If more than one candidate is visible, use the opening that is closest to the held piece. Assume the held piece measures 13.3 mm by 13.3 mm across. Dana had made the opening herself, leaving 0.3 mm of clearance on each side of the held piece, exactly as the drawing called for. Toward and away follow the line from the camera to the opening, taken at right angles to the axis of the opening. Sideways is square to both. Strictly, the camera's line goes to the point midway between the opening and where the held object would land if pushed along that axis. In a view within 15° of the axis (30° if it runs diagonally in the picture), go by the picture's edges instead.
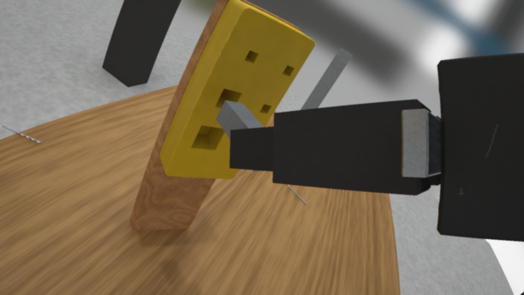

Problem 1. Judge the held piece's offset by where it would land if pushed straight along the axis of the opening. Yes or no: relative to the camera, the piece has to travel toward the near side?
No
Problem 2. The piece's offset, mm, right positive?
-3.4 mm
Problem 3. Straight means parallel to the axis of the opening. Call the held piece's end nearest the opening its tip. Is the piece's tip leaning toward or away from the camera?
It's leaning toward the camera.
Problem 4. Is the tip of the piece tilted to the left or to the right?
The tip is tilted to the left.
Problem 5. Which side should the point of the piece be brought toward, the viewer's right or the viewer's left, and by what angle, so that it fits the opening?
The viewer's right, 4°
